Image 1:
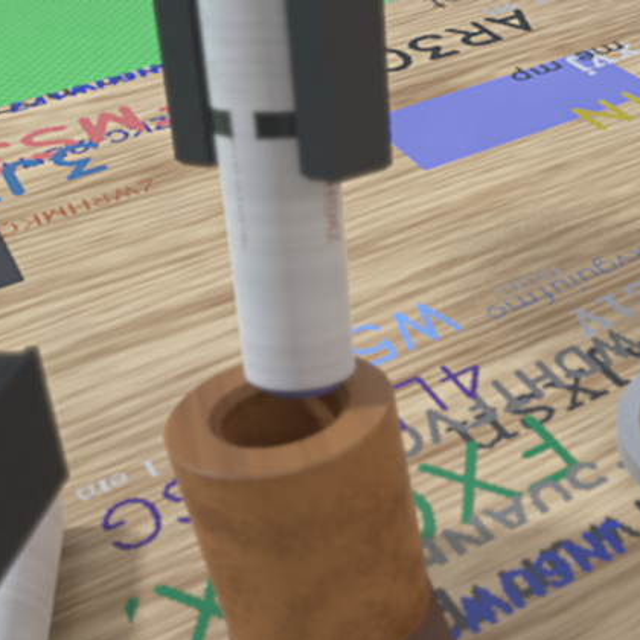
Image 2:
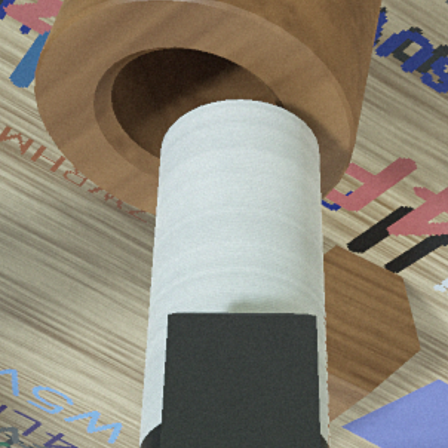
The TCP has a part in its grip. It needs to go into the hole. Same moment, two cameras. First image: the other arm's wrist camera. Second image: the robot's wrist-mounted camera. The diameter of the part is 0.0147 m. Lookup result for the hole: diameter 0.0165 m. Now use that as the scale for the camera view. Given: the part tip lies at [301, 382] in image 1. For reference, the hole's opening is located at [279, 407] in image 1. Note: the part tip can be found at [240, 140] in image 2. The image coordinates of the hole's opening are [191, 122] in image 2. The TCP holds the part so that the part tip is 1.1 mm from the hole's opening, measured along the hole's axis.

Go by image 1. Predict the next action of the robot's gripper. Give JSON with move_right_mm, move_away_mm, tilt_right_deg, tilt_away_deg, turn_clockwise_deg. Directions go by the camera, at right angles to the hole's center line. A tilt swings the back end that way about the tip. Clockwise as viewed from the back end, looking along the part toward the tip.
{"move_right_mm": -3.7, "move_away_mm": -3.2, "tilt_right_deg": -7, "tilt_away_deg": -7, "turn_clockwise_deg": 0}
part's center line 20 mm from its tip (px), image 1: [287, 238]
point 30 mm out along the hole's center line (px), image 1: [223, 194]
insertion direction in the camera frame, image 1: [0.09, 0.82, 0.57]
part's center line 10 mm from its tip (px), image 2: [239, 222]
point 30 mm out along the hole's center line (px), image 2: [109, 388]
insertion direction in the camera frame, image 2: [0.17, -0.70, 0.69]
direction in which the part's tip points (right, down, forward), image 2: [-0.01, -0.71, 0.70]
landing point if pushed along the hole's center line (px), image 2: [242, 131]
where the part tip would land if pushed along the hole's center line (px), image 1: [303, 389]
